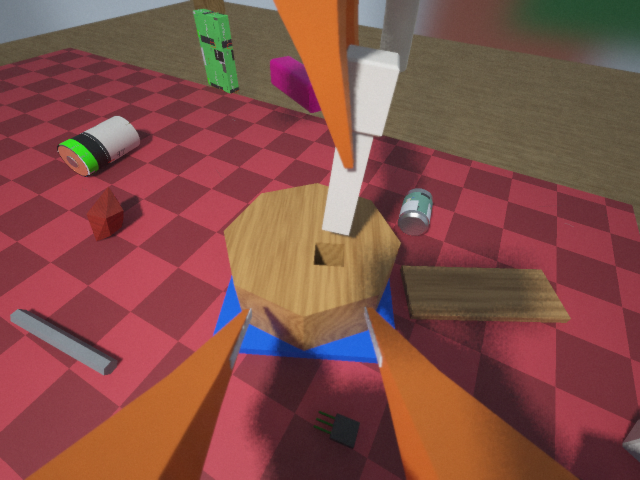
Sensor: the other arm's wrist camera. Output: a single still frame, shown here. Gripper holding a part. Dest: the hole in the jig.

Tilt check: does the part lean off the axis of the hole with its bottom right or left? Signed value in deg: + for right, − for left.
-5

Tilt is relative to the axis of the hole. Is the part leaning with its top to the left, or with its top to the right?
Top to the right

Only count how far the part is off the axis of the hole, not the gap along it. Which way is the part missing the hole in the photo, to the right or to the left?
It's missing it to the right.

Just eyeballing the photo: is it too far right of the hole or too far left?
It's too far right.

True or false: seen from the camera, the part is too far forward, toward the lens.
False

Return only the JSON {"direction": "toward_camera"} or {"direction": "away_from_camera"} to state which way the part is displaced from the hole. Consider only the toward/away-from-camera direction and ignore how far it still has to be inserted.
{"direction": "away_from_camera"}

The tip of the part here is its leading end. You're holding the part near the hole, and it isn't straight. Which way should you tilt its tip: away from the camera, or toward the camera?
away

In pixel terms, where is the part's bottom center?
(336, 225)

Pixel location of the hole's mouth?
(329, 254)

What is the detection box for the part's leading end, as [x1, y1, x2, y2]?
[323, 215, 349, 235]

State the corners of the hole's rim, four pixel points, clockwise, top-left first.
(315, 242), (344, 244), (344, 266), (313, 264)

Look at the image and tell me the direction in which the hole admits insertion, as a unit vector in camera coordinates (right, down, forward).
[-0.03, 0.68, 0.73]

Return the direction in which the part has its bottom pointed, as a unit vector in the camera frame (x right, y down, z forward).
[-0.12, 0.71, 0.69]

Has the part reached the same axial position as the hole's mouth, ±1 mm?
No

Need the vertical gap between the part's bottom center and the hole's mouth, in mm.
12.7 mm

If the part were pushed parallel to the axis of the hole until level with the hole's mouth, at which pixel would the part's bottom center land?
(335, 240)

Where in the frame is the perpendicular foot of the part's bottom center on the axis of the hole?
(330, 238)

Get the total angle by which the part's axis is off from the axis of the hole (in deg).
6°
